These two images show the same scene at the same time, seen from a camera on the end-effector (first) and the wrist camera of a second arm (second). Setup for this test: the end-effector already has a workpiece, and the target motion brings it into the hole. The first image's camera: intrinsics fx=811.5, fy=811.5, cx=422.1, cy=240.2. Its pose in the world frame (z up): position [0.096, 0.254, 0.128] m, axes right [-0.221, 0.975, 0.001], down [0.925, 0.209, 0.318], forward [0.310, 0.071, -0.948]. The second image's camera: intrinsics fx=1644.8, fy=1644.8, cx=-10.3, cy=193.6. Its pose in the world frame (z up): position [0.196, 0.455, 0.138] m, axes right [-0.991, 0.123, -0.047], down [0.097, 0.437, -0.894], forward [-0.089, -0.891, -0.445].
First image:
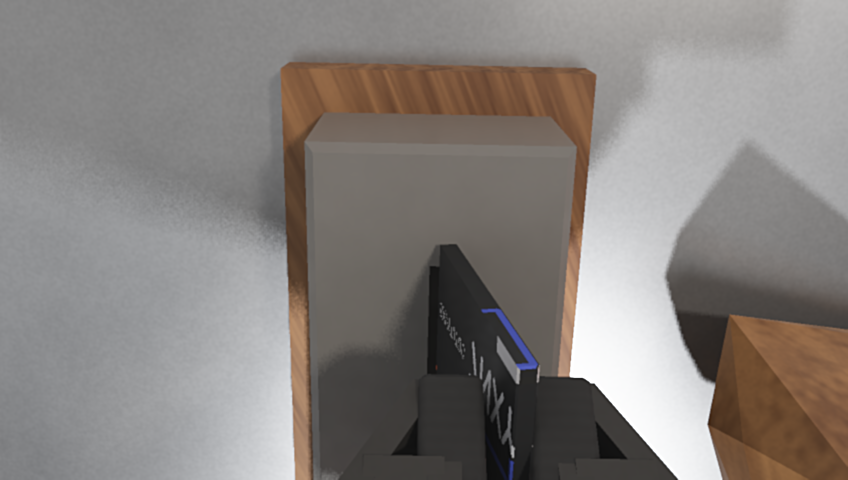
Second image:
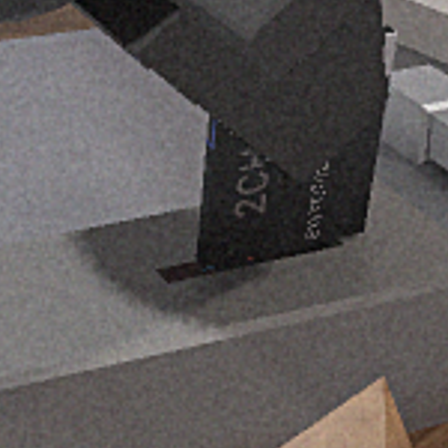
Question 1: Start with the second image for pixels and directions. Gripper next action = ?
Swing the workpiece's rear end 4 deg left and 11 deg farther from the camera, pivoting on its leading end. Shift the workpiece 3.9 mm left and 1.9 mm closer to the camera. Then guide it straight in.
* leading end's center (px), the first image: [444, 330]
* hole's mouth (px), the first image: [442, 358]
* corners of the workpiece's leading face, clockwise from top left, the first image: [439, 244], [456, 243], [449, 409], [434, 410]
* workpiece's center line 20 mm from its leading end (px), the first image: [486, 412]
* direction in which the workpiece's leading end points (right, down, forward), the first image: [-0.20, -0.34, 0.92]
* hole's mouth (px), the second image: [250, 257]
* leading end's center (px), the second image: [280, 247]
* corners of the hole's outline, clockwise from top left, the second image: [154, 269], [329, 232], [344, 245], [167, 283]
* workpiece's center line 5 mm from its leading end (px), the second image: [284, 218]
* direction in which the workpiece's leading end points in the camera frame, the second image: [0.01, 0.79, 0.61]
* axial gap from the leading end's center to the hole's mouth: 0.6 mm
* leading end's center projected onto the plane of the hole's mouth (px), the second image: [280, 251]
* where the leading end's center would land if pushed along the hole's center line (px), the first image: [444, 328]
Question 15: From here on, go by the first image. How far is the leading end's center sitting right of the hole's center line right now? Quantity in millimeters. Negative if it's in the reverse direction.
0.5
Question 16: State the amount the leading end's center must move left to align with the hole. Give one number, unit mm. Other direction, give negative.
0.5
